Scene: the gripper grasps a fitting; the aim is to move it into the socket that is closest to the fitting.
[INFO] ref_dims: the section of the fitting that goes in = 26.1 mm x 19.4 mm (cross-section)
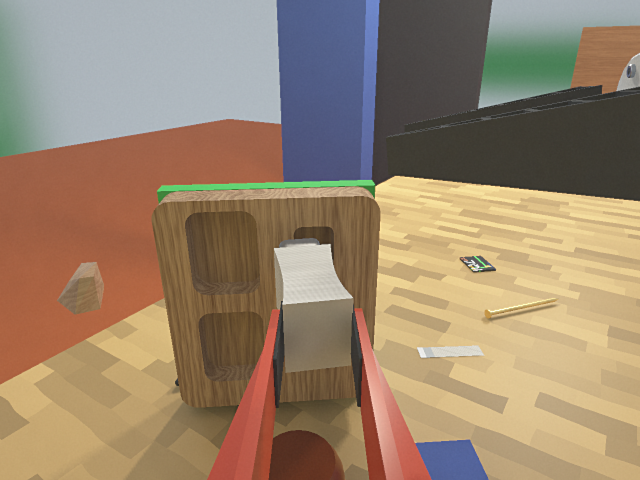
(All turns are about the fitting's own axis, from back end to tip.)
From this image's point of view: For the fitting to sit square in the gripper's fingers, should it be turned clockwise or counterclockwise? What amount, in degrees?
0 degrees
